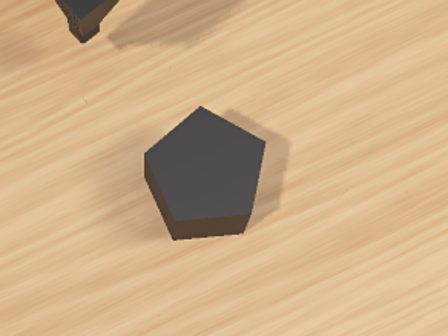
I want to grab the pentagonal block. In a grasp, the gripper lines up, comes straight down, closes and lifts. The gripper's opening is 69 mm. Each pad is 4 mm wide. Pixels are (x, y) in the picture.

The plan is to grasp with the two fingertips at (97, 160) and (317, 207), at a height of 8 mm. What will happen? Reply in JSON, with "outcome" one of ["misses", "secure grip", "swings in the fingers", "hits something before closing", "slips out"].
{"outcome": "secure grip"}
